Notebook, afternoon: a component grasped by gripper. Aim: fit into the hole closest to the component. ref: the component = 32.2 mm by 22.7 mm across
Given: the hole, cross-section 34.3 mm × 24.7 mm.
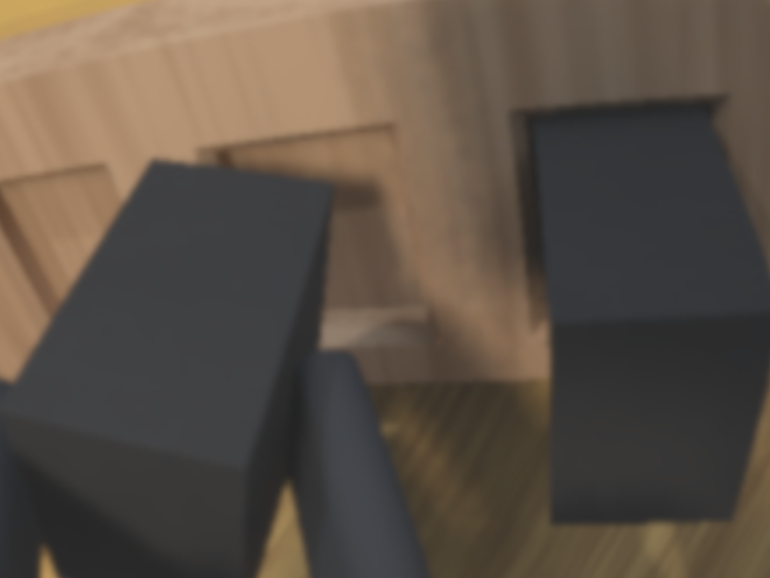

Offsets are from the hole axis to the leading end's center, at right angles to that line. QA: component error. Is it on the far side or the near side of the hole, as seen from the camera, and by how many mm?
Near side, 1.5 mm
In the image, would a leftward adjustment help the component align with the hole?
No
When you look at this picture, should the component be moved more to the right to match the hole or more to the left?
right
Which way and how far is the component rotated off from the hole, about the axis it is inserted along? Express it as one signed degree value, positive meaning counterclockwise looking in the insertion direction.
-17°
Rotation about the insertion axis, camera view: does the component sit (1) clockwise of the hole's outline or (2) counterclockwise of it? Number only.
1
